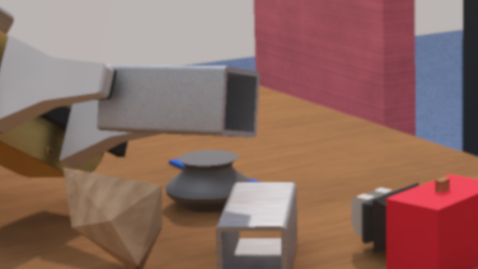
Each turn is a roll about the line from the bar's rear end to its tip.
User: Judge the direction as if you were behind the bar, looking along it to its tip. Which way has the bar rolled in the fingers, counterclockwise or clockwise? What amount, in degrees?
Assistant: Clockwise, 17°
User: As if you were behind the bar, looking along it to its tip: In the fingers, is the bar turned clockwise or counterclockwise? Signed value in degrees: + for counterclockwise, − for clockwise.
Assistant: -17
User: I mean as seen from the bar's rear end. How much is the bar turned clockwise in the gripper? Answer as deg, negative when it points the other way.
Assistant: 17
